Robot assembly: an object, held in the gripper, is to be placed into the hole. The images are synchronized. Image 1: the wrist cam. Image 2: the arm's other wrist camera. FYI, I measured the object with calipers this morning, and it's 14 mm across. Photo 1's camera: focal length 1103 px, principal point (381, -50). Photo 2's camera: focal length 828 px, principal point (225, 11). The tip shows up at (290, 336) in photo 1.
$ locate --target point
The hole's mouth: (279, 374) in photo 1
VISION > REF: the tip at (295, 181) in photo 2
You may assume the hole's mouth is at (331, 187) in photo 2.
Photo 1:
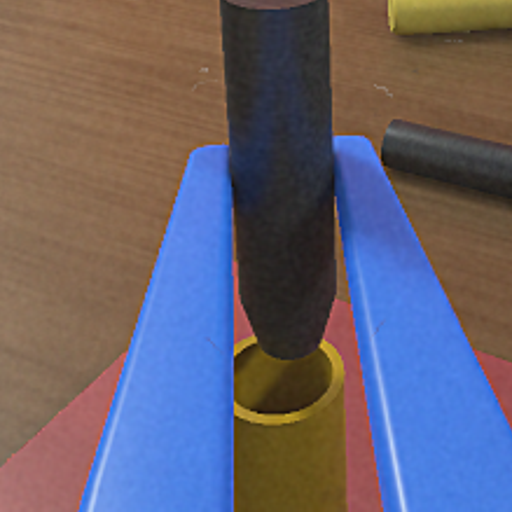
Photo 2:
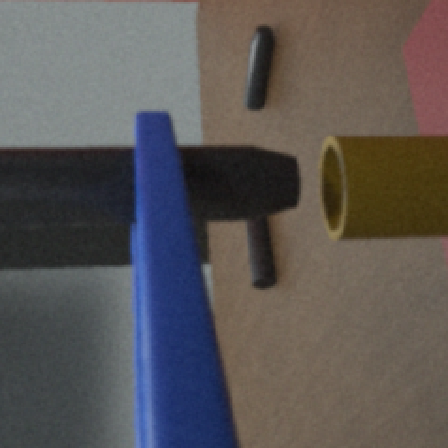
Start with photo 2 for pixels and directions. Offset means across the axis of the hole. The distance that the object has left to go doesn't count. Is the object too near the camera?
Yes
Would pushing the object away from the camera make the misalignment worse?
No
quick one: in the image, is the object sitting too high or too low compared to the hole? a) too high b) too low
a
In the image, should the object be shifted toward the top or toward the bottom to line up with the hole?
Toward the bottom
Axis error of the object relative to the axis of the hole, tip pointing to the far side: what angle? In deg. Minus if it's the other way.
0.0
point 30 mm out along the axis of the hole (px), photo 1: (270, 204)
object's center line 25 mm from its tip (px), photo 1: (283, 191)
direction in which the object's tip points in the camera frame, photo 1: [0.01, 0.93, 0.37]
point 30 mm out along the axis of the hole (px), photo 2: (174, 190)
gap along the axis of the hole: 7.4 mm
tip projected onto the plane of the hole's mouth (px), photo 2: (333, 181)
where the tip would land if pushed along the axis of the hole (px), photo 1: (292, 376)
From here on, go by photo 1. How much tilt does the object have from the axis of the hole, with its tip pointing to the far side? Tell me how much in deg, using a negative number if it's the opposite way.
0.0
